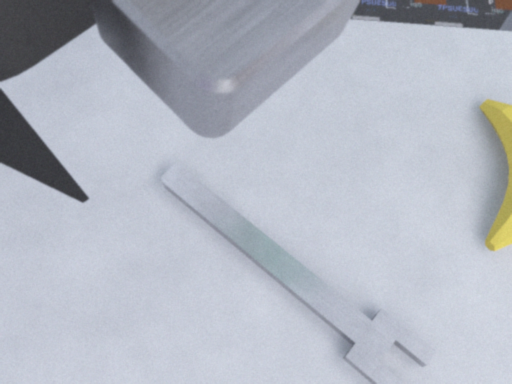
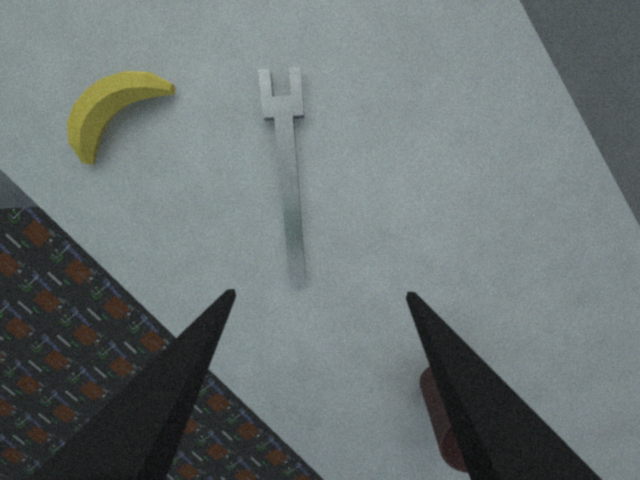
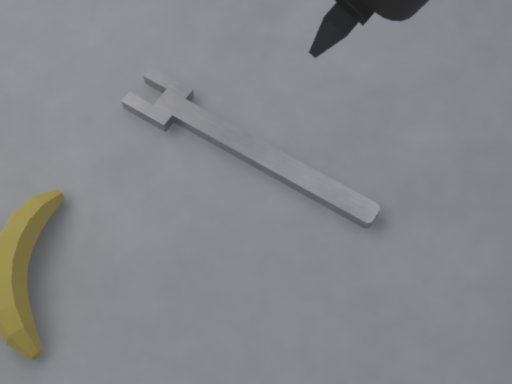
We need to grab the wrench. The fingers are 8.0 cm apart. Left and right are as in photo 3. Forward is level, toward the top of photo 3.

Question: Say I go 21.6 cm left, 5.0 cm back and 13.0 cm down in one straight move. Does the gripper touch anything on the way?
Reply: No
